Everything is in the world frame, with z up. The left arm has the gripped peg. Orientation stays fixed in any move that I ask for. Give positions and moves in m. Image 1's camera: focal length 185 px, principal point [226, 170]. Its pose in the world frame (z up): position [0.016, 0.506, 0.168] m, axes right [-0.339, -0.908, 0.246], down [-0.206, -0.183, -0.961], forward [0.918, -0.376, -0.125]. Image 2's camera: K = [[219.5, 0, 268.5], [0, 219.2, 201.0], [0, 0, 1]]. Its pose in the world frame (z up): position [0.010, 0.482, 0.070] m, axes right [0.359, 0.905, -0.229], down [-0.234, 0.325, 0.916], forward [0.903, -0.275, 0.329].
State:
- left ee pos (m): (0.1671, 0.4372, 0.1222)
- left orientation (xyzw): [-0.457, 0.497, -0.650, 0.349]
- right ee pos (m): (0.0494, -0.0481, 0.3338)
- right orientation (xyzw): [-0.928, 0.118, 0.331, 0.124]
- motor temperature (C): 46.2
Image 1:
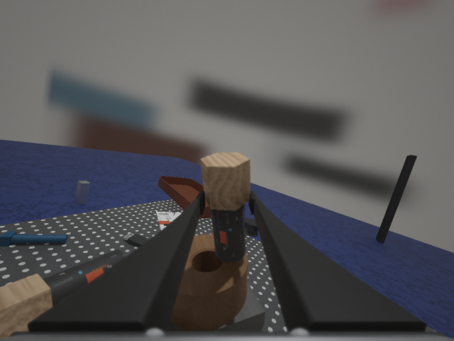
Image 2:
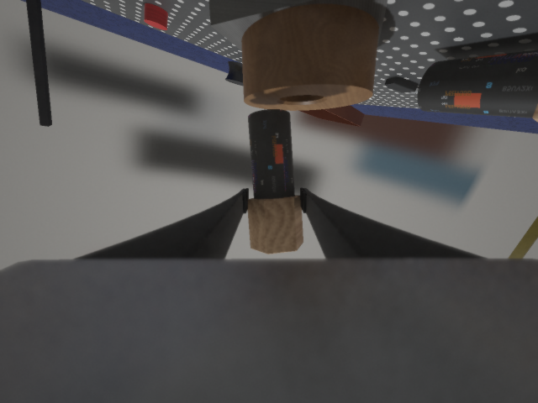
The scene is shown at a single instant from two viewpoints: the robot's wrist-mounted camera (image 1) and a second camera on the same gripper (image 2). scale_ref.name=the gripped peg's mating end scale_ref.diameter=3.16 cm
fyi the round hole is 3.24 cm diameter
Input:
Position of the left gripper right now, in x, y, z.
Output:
(0.1671, 0.4372, 0.1222)
